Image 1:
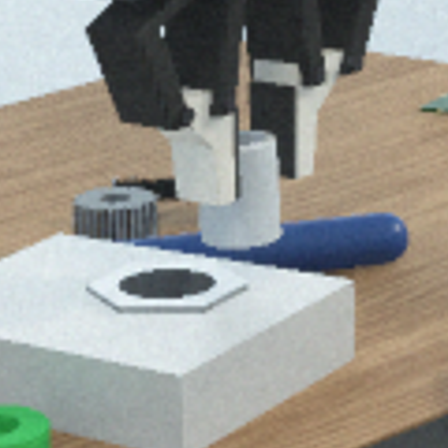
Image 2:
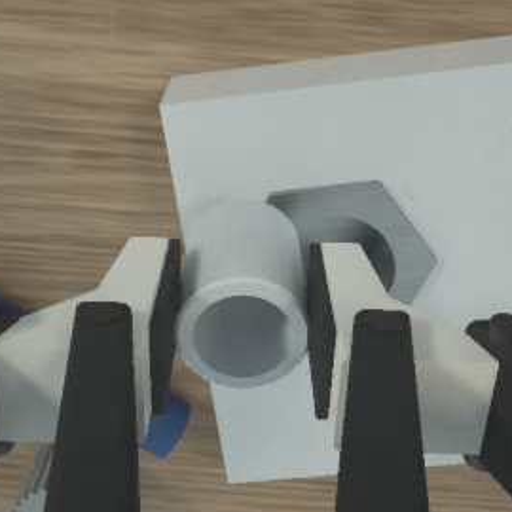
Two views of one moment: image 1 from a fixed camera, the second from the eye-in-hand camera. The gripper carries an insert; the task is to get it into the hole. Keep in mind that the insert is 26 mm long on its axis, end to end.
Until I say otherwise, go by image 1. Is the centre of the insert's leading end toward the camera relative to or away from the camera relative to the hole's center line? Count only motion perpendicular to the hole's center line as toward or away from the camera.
away
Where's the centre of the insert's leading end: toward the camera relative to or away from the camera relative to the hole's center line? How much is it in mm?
away, 6.6 mm
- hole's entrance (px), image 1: [166, 283]
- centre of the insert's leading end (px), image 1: [241, 236]
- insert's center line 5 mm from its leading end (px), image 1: [240, 218]
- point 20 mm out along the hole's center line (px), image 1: [163, 209]
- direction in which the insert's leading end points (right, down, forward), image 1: [0.13, 0.94, 0.30]
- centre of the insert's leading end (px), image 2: [243, 249]
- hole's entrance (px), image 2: [332, 272]
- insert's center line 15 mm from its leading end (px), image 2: [243, 295]
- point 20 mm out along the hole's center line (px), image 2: [344, 330]
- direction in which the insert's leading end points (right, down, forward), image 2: [0.00, -0.44, 0.90]
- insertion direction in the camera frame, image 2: [0.01, -0.41, 0.91]
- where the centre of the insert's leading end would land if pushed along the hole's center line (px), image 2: [244, 225]
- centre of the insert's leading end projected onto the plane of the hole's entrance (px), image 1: [242, 272]
